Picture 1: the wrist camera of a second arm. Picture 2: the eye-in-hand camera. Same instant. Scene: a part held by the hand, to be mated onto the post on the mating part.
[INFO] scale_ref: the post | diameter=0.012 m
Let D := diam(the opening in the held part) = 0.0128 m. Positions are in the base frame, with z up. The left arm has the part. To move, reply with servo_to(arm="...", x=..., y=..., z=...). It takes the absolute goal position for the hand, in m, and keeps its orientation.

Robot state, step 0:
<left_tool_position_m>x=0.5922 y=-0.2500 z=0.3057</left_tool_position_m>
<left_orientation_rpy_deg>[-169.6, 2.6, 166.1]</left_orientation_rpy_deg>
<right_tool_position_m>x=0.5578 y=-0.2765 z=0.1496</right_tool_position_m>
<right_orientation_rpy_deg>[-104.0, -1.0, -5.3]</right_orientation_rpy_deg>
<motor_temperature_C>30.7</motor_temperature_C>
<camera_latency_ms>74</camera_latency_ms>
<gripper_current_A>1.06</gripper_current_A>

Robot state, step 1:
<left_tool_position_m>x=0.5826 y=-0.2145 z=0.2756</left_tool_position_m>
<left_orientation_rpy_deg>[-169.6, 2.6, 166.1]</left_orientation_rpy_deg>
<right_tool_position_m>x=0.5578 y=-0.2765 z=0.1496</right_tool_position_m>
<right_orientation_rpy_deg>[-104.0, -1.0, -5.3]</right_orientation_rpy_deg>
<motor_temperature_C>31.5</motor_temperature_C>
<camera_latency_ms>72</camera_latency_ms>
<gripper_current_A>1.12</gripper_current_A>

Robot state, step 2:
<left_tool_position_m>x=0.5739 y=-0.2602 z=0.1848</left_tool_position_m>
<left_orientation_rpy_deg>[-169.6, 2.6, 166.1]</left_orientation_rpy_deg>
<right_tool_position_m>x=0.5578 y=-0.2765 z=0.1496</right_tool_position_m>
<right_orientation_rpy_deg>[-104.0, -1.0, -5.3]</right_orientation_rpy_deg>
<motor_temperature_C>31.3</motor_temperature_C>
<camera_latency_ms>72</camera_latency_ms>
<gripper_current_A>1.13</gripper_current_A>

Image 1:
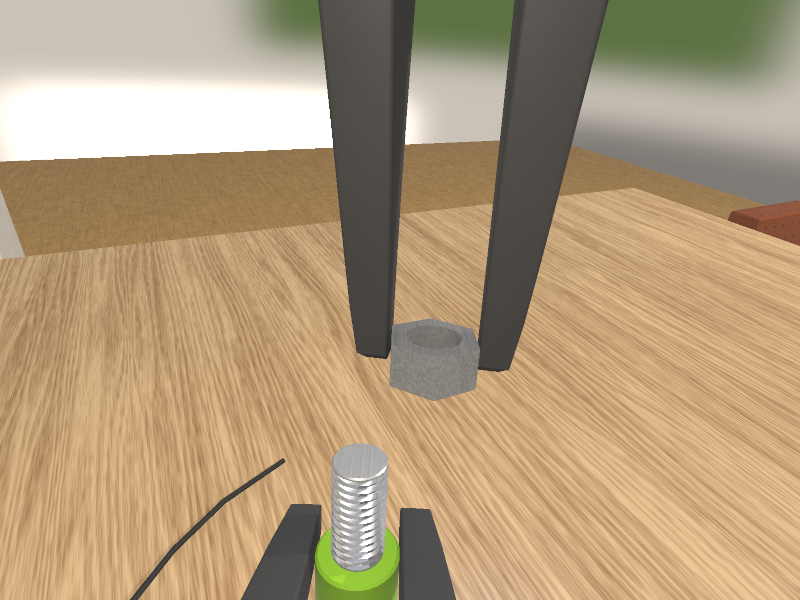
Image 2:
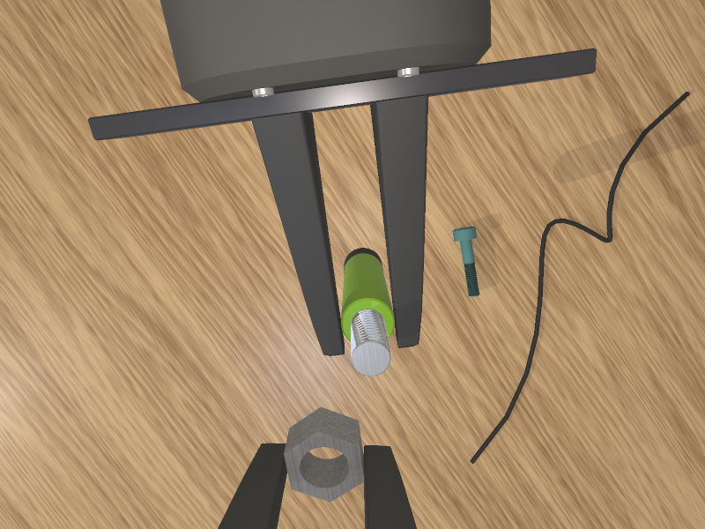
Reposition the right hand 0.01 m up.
servo_to(arm="right", x=0.5578, y=-0.2765, z=0.1596)
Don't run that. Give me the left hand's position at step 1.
x=0.5826 y=-0.2145 z=0.2756
